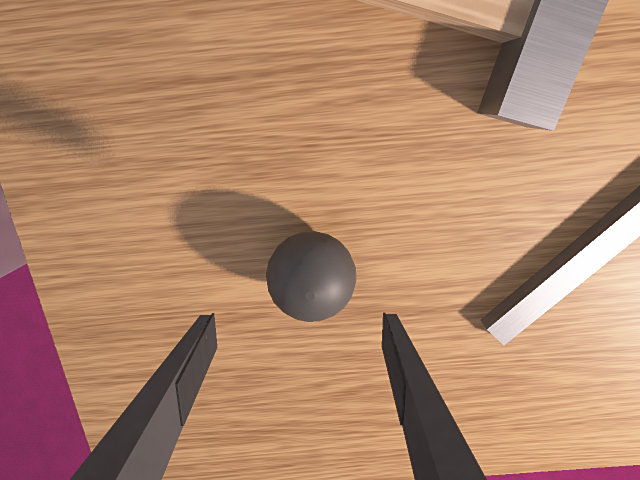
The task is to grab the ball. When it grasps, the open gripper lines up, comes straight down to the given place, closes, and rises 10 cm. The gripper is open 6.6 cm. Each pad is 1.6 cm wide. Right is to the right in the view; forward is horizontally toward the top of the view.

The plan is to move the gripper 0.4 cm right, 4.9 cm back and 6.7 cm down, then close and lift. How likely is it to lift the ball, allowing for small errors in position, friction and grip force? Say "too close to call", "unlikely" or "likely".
unlikely
